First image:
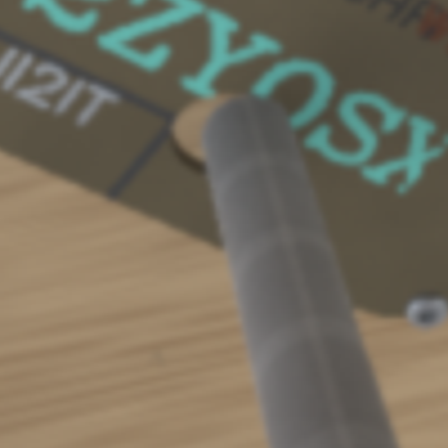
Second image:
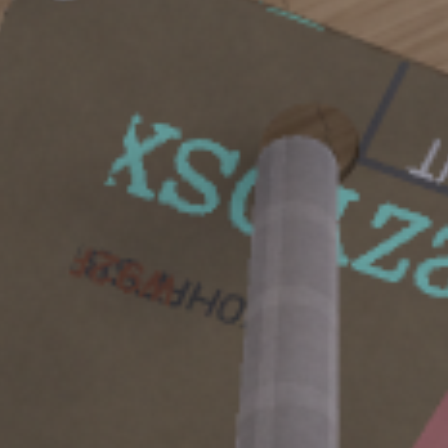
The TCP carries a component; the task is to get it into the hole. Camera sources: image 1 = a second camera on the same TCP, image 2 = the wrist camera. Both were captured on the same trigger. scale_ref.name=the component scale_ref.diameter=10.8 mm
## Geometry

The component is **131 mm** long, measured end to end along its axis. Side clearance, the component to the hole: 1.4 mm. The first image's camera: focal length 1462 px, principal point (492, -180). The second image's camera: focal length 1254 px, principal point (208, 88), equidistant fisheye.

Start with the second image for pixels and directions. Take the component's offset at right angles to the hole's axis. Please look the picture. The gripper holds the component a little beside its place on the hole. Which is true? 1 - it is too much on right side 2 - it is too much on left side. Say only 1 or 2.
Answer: 2

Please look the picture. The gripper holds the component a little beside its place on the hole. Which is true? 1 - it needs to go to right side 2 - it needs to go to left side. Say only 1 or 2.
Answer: 1

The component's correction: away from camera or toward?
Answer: Toward the camera.

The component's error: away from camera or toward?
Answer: Away from the camera.

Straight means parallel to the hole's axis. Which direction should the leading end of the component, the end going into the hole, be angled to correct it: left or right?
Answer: left

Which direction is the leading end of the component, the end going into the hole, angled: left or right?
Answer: right

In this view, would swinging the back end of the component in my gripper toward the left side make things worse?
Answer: Yes

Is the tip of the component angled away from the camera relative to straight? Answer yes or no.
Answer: no
